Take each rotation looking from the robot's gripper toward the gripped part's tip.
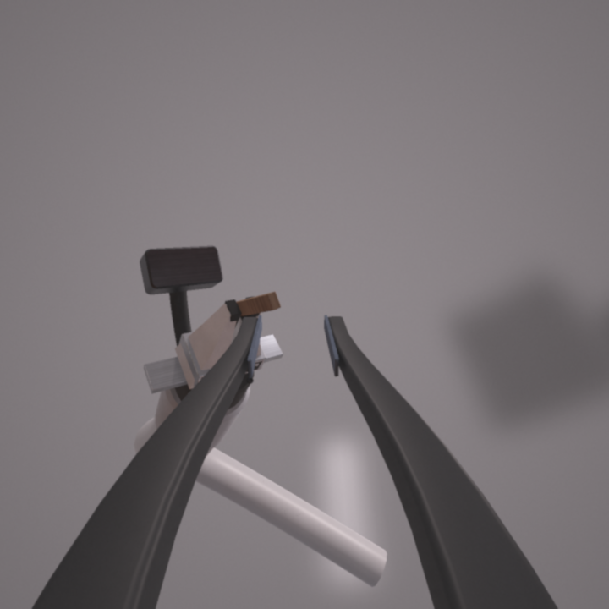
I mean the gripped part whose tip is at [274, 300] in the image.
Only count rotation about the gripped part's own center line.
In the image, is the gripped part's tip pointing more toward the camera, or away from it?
Toward
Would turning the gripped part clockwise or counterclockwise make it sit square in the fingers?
Counterclockwise
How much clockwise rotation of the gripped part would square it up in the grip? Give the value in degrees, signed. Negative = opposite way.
-10.9
